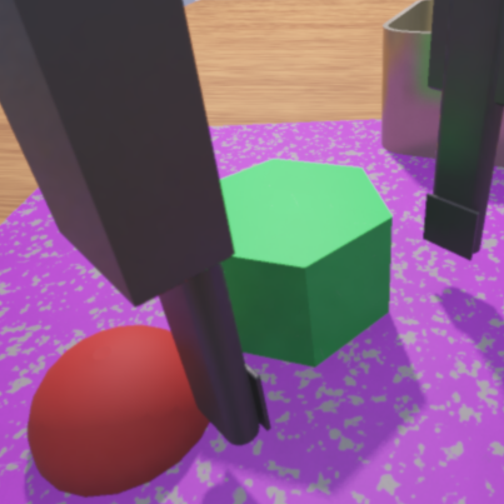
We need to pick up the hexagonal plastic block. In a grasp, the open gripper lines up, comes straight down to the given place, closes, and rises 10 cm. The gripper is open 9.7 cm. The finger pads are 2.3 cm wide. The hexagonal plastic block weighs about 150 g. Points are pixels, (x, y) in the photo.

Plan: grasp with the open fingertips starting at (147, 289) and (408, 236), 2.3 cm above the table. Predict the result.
It's held firmly, and lifts cleanly.
